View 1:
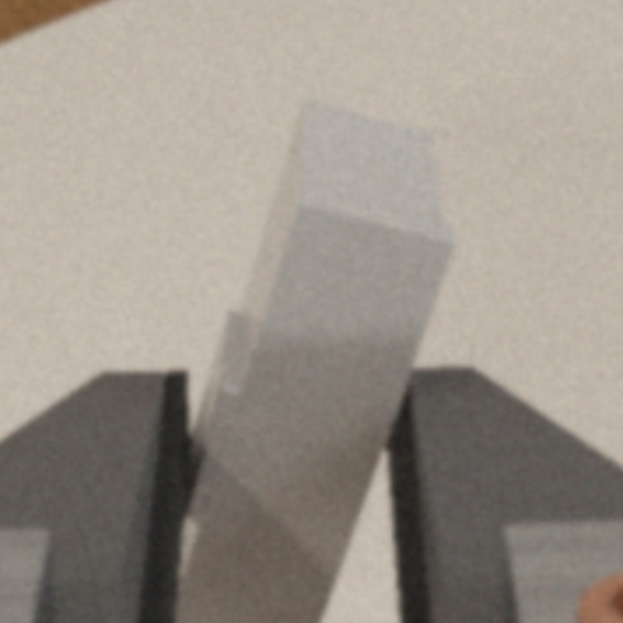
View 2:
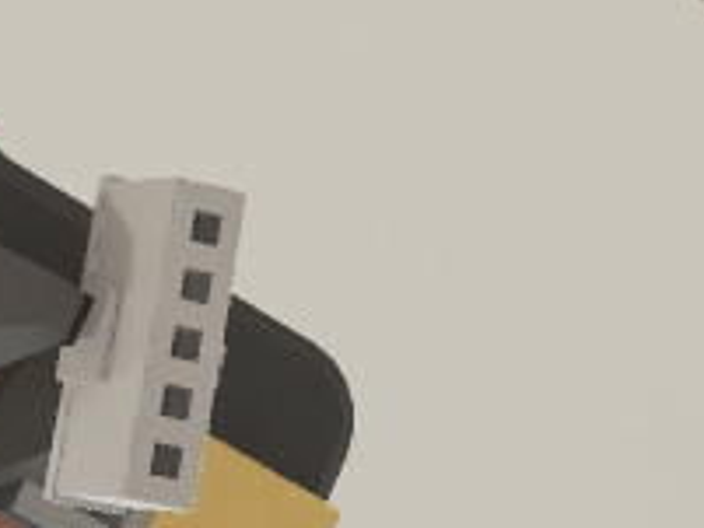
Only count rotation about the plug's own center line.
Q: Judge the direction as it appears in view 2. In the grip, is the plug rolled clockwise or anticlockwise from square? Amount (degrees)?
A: anticlockwise, 16.5 degrees
